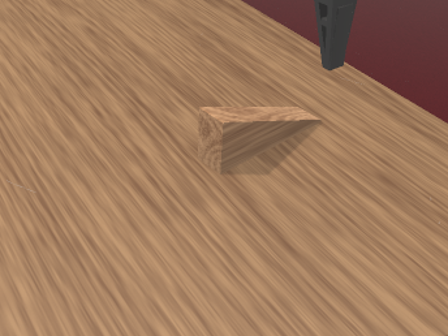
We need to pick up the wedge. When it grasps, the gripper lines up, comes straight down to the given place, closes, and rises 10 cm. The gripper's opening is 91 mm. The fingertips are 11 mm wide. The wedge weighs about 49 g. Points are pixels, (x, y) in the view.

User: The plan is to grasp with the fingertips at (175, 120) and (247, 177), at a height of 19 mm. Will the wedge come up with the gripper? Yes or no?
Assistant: Yes
